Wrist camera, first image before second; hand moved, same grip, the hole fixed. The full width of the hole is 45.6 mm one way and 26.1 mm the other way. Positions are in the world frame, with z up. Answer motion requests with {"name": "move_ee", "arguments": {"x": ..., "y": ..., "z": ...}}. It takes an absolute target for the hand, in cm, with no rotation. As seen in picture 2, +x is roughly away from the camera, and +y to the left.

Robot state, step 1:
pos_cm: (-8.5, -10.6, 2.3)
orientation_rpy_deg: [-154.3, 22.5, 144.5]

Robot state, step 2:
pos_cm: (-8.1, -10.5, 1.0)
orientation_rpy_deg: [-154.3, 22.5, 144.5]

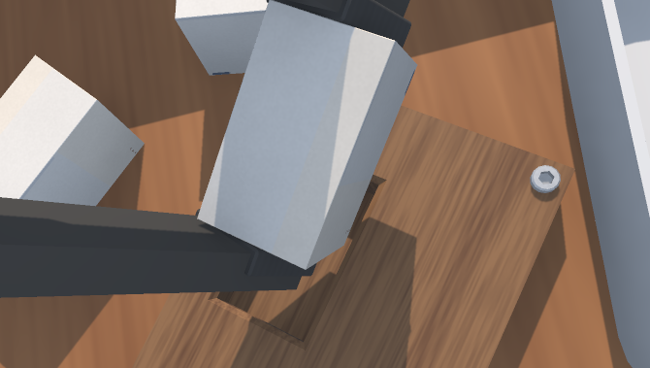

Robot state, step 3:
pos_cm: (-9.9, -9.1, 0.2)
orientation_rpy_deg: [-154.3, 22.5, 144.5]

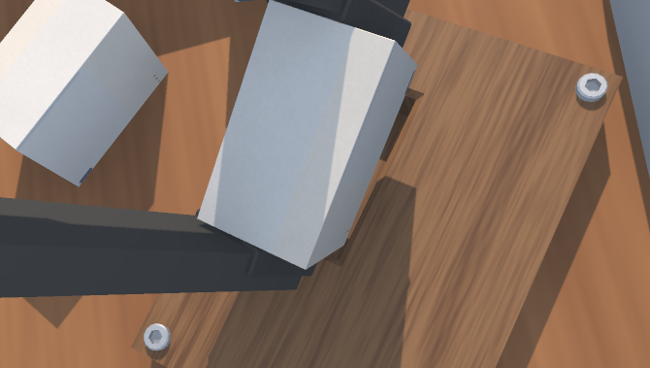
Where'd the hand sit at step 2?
(-8.1, -10.5, 1.0)
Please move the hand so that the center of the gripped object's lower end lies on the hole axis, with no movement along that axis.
{"name": "move_ee", "arguments": {"x": -10.0, "y": -9.0, "z": 0.2}}
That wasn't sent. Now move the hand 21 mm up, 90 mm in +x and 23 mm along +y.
{"name": "move_ee", "arguments": {"x": -0.9, "y": -6.8, "z": 2.3}}
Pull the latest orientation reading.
[-154.3, 22.5, 144.5]
